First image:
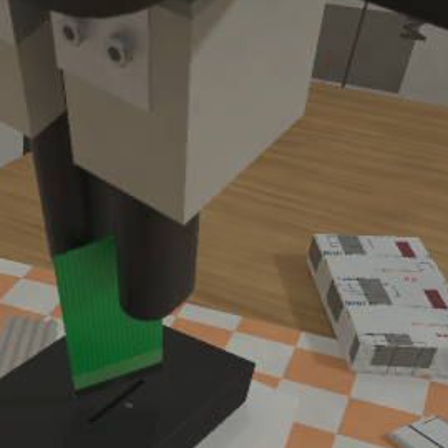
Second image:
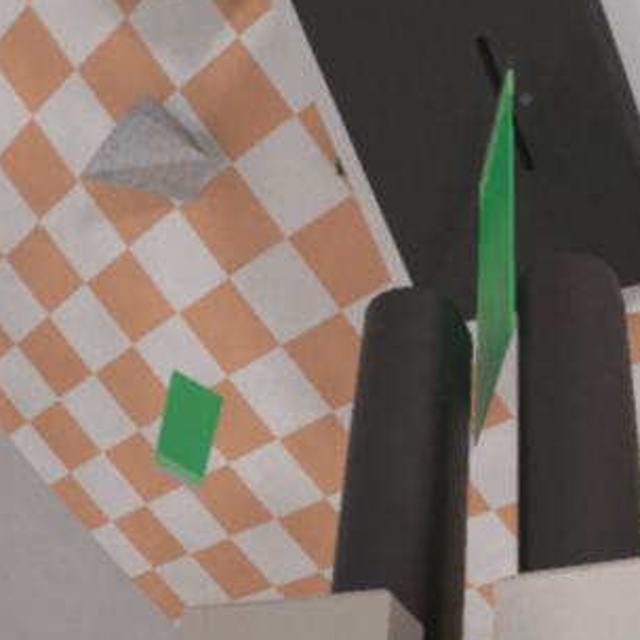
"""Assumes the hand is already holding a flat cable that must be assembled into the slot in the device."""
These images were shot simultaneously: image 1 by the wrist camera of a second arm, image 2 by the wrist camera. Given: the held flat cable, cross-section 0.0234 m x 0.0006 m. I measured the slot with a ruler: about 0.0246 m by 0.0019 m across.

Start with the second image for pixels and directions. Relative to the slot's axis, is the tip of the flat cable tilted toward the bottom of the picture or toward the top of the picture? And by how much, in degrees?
19.2° up
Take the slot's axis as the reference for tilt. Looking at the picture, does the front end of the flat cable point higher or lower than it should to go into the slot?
higher
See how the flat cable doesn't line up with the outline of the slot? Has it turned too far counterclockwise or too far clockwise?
clockwise
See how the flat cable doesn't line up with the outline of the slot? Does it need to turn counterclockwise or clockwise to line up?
counterclockwise
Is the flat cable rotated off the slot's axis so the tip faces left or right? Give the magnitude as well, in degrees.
14.0° left
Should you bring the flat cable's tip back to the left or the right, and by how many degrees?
The right, 14.0°
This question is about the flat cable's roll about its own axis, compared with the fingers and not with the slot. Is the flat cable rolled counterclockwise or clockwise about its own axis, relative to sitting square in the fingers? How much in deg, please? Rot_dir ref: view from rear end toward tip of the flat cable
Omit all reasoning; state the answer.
28.4° clockwise
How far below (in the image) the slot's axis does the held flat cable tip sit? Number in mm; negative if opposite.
0.1
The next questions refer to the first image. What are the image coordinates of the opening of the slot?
(116, 400)
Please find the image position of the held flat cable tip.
(118, 383)
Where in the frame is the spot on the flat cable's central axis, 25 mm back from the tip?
(114, 328)
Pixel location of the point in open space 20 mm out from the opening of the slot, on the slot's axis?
(125, 337)
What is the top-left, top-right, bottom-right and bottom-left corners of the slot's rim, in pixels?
(85, 419), (139, 378), (145, 381), (91, 423)
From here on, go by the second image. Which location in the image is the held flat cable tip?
(495, 115)
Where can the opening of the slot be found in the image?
(504, 105)
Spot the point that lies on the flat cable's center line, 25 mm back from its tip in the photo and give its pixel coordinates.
(494, 217)
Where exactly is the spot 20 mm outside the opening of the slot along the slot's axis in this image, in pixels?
(470, 140)
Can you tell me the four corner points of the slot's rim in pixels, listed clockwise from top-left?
(473, 39), (483, 36), (534, 169), (524, 172)
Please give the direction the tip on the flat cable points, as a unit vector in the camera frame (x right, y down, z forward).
[0.03, -0.77, 0.64]
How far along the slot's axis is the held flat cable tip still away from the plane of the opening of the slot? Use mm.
5.8 mm
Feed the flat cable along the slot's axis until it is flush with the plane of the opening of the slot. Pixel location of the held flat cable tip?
(504, 105)
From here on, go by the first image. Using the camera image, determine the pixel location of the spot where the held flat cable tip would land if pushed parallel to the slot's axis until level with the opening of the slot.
(116, 400)
